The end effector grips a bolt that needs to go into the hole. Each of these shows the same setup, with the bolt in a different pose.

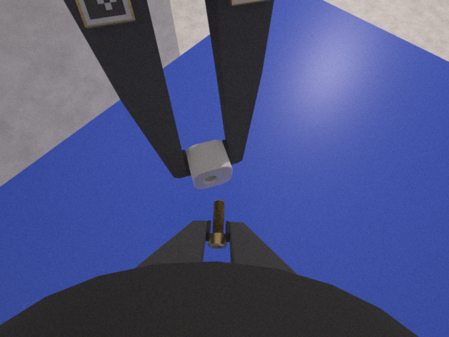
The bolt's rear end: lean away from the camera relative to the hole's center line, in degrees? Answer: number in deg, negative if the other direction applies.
-2.1
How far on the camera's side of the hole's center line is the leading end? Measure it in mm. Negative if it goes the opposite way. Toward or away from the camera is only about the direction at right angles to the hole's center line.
-4.1
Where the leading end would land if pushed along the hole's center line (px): (213, 182)

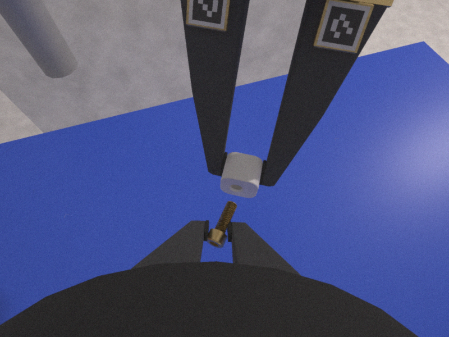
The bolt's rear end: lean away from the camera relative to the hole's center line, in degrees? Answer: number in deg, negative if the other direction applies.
-2.0
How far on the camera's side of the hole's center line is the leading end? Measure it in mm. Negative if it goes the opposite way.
+4.1
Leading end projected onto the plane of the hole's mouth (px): (236, 185)

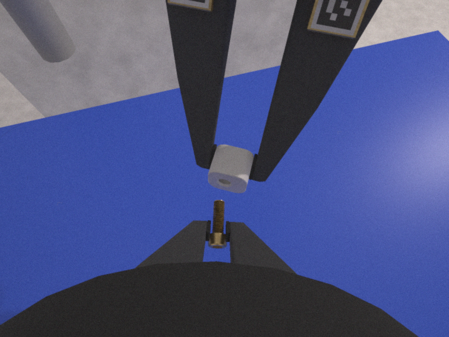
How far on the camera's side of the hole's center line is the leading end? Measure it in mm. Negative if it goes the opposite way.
-3.0
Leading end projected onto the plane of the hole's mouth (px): (223, 185)

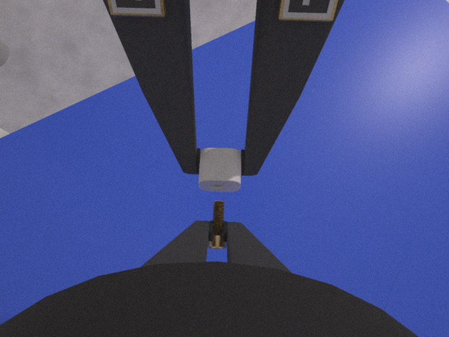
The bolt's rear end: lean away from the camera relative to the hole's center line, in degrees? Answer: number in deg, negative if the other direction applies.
0.0
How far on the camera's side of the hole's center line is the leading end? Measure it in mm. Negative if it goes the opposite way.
-4.5
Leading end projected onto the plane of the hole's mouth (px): (219, 189)

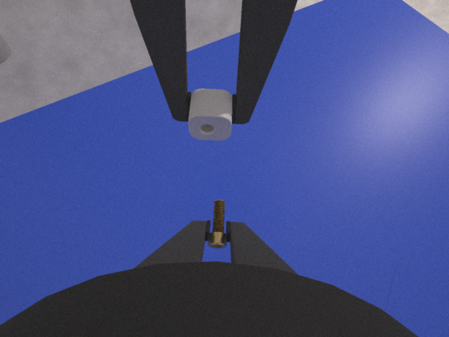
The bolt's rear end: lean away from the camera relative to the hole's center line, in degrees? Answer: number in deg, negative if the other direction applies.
-2.0
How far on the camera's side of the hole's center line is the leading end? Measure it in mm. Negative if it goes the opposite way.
-23.9
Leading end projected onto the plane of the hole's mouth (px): (221, 155)

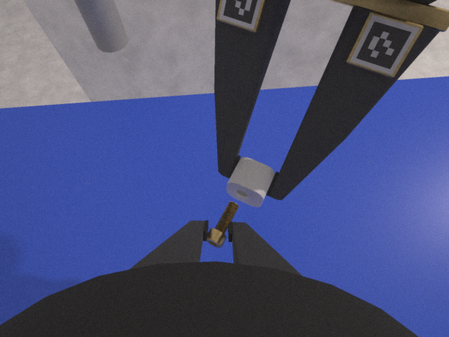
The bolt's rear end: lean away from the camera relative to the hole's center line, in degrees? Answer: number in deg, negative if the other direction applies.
-1.9
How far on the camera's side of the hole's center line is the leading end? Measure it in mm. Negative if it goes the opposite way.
+1.9
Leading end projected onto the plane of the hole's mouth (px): (240, 192)

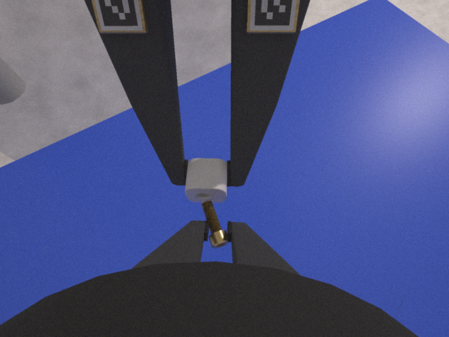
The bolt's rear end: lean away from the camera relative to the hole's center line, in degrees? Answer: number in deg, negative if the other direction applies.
-3.4
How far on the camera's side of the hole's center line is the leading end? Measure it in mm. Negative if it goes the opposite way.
-1.6
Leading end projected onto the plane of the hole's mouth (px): (206, 197)

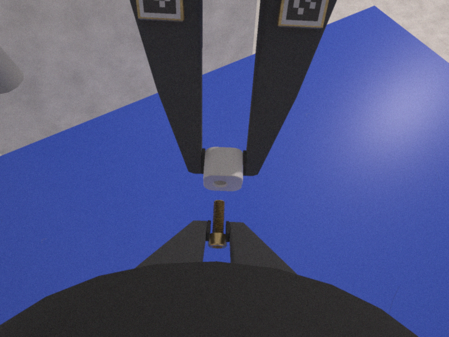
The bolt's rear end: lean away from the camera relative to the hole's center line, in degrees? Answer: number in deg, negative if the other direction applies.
0.0
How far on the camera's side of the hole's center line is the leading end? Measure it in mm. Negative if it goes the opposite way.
0.0
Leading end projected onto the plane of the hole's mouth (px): (220, 184)
